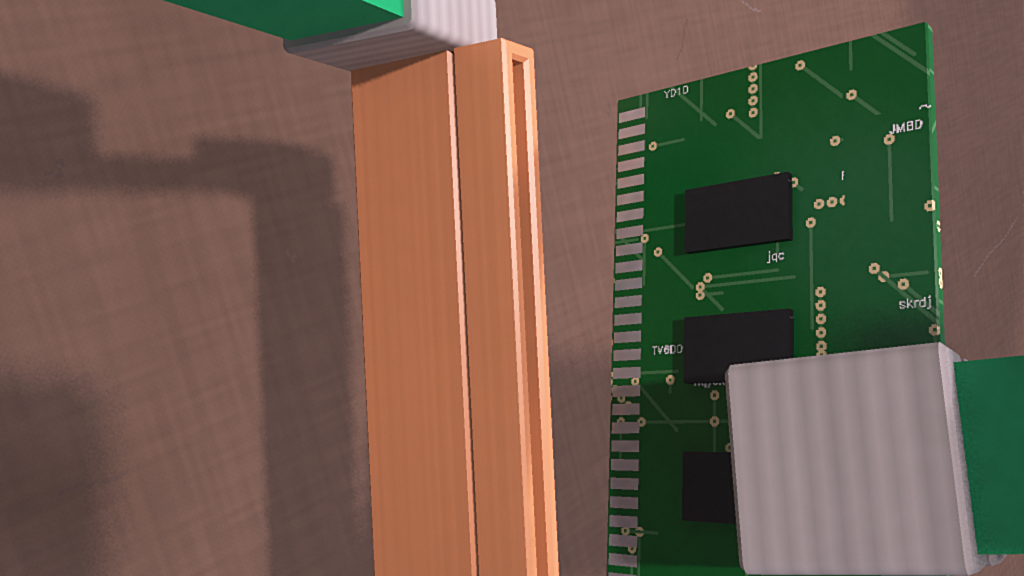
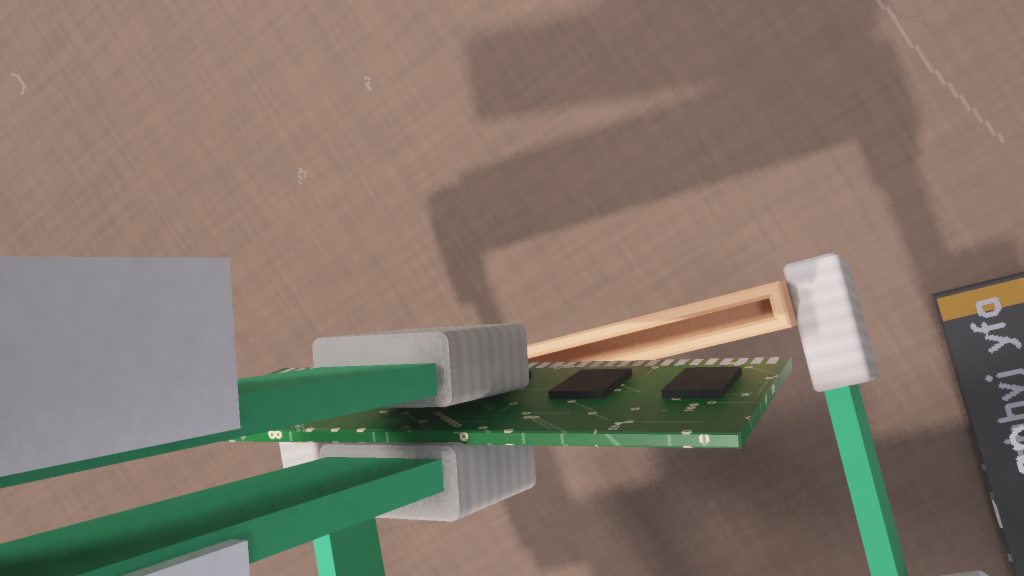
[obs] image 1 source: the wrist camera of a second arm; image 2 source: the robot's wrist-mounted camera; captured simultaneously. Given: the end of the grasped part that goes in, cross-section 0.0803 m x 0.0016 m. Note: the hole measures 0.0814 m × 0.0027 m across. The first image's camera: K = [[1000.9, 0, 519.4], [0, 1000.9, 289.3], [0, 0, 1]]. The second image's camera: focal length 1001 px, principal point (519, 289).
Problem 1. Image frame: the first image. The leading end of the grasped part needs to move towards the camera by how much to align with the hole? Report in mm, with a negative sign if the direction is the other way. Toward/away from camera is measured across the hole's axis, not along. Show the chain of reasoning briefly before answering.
The first image: leading end at (612, 445), hole at (537, 411)
The second image: leading end at (510, 368), hole at (513, 370)
Let g be the gap along the axis, d the offset away from the first image's camera, and s the offset downward in the first image
s ≈ 3.5 mm
In the first image it looks 8.4 mm out along the axis: 0.85 g + 0.52 d - 0.01 s = 8.4
In the second image it looks -0.5 mm across the axis (down is positive): -0.99 d + 0.14 s = -0.5
Solving: g = 9.3 mm, d = 1.0 mm
=> +1.0
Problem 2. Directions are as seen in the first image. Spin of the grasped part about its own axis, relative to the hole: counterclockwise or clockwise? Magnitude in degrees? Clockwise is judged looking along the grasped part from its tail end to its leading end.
clockwise, 12°
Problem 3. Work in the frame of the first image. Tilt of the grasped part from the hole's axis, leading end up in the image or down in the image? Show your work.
Leading end at (612, 445)
10 mm back along its center line: (691, 446)
If it were straight, that would be at (697, 448)
The difference has a component of 2.8 px up in the image
At about 9.64 px/mm, that's 2.8 / 9.64 = 0.3 mm
Its tail end leans asin(0.3 / 10) = 2° that way, so its leading end points down in the image
=> down
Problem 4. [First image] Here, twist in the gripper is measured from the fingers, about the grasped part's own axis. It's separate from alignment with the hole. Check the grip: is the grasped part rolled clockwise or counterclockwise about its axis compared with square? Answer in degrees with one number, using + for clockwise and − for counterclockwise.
+1
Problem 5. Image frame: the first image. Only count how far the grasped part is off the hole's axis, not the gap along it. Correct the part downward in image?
No
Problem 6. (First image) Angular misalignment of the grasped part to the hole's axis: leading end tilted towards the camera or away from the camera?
away
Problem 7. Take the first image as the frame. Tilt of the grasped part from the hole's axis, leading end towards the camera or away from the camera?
away
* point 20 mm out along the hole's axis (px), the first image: (700, 415)
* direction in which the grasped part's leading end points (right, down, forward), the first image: [-0.77, 0.09, 0.64]
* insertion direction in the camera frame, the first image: [-0.84, 0.05, 0.54]
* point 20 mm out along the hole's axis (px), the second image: (457, 383)
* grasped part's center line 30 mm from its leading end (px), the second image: (410, 423)
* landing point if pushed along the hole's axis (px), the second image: (533, 362)
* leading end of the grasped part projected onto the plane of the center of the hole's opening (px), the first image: (541, 442)
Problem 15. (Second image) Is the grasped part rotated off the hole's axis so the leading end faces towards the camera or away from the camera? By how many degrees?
towards, 3°
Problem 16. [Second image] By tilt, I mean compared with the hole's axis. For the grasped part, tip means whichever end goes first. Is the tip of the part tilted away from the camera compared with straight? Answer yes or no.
no
